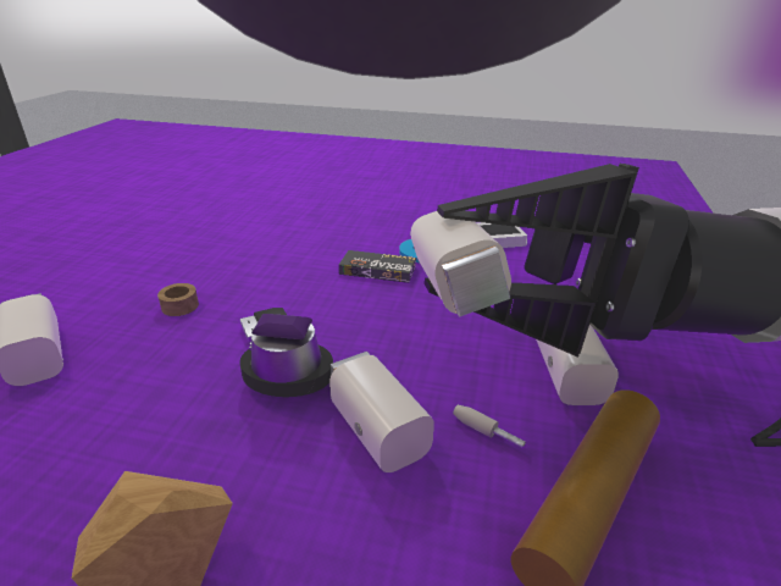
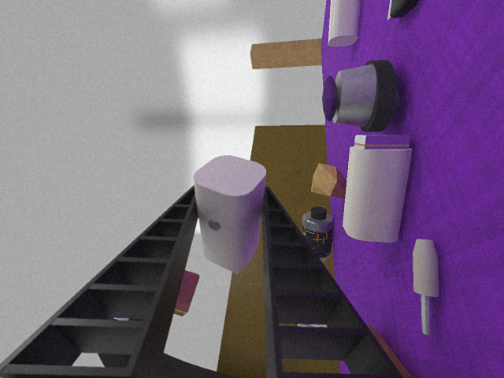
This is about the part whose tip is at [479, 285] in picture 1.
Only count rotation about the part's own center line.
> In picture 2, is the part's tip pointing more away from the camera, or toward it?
Away
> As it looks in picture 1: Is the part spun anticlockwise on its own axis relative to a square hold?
Yes
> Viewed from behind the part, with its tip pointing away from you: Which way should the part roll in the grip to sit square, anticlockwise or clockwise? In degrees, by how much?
Anticlockwise, 26°
